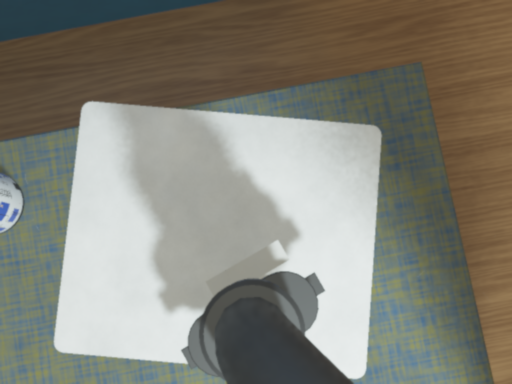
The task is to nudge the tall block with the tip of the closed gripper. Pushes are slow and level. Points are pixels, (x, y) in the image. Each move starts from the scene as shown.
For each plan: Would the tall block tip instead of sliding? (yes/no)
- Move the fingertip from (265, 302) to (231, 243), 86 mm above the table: yes
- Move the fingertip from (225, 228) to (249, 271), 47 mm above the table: yes
